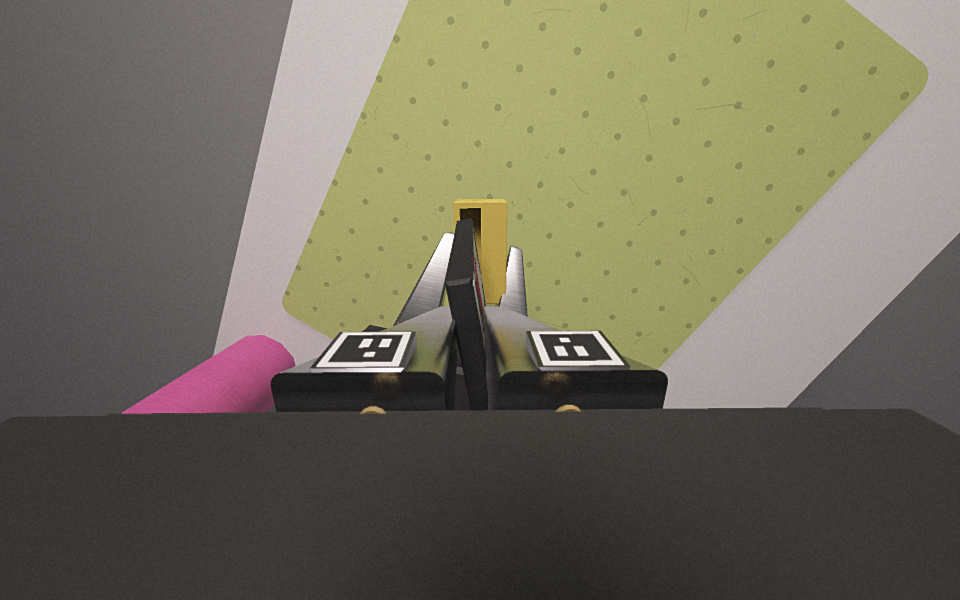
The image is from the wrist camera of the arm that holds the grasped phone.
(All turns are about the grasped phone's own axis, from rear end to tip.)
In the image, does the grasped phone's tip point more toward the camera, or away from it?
away
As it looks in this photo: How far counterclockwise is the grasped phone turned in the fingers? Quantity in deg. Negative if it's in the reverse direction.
9
